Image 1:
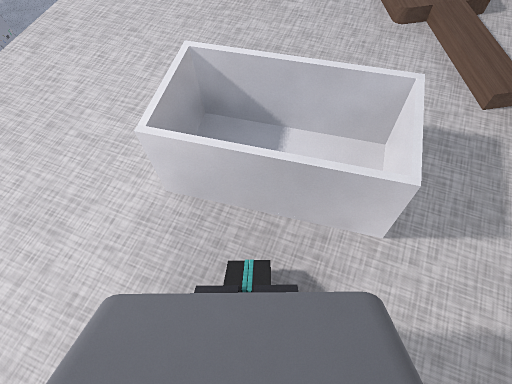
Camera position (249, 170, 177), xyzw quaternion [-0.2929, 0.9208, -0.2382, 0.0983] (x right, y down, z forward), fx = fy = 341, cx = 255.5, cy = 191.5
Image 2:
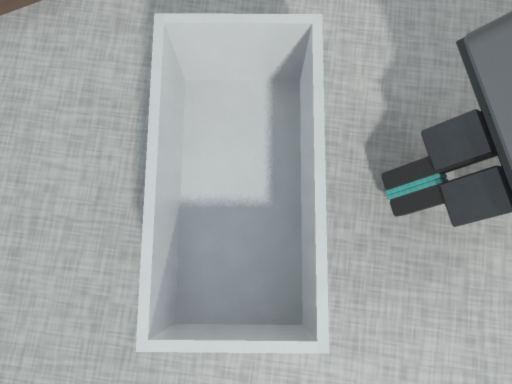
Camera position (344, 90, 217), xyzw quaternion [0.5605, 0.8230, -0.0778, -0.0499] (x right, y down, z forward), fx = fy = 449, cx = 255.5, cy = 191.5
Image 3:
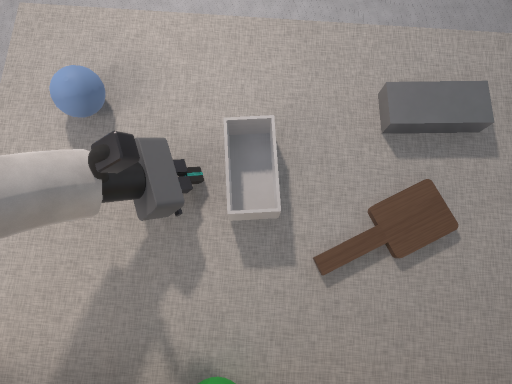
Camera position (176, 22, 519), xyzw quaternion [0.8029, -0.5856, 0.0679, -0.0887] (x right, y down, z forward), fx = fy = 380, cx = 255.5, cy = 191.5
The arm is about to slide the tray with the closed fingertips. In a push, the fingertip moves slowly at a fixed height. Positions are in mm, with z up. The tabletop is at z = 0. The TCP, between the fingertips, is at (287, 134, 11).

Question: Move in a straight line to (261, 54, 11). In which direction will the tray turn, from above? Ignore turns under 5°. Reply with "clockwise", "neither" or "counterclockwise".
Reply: counterclockwise

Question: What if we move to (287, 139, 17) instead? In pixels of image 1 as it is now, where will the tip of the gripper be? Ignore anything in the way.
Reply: (243, 271)

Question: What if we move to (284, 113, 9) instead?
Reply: (277, 239)
